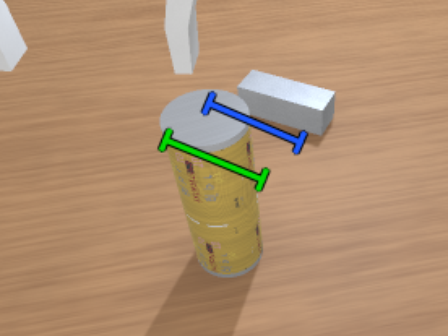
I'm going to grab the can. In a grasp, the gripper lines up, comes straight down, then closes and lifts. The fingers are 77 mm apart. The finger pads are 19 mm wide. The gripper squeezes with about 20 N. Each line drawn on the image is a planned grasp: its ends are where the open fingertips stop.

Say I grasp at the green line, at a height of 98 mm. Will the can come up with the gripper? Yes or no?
Yes
